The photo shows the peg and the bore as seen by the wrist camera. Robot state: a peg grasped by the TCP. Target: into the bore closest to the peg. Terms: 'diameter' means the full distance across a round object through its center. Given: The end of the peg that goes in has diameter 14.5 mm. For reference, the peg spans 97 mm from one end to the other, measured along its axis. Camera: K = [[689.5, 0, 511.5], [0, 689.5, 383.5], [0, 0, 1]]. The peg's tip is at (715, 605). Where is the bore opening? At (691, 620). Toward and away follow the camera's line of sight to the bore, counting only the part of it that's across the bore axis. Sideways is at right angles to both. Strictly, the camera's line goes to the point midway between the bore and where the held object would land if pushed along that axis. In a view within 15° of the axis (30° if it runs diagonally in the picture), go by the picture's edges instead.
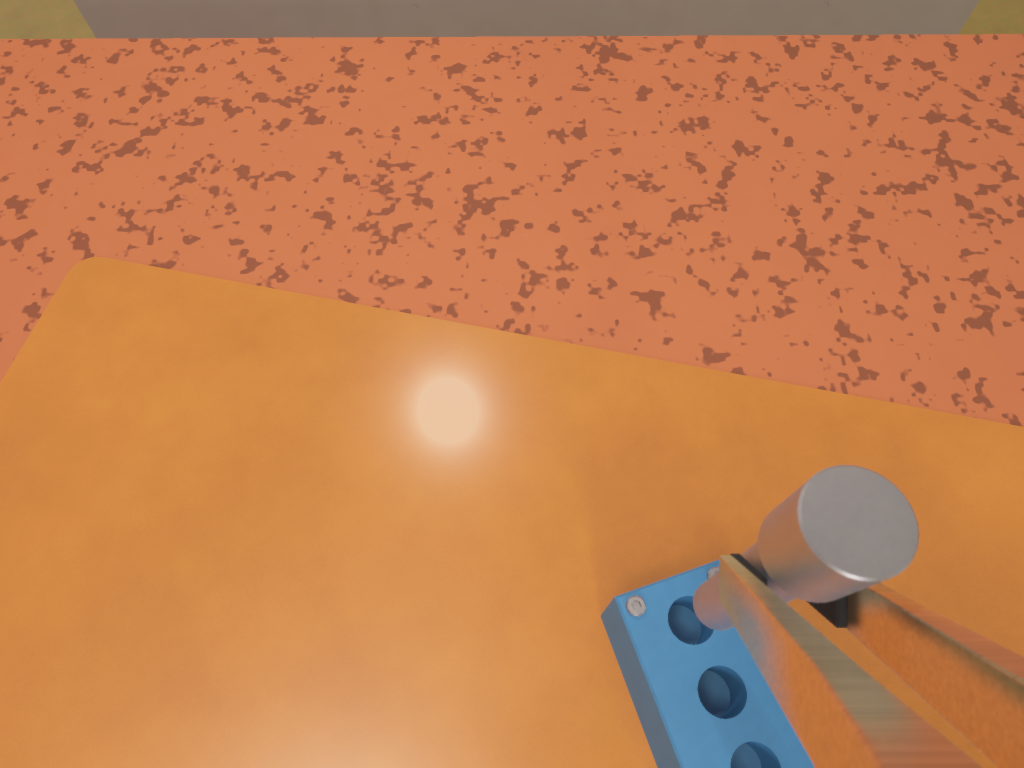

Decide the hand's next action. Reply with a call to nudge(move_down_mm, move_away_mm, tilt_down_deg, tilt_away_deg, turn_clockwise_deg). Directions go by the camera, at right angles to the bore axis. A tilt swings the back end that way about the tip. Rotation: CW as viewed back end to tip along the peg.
nudge(-0.3, 0.5, 0, 0, 0)

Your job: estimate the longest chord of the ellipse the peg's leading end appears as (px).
38

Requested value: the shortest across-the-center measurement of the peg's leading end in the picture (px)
33

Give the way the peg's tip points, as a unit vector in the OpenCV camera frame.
[0.01, 0.44, 0.90]

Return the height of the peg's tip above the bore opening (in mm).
33.8

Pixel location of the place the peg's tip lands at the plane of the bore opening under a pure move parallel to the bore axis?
(690, 621)

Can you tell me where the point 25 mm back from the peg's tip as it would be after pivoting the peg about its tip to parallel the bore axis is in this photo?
(739, 591)
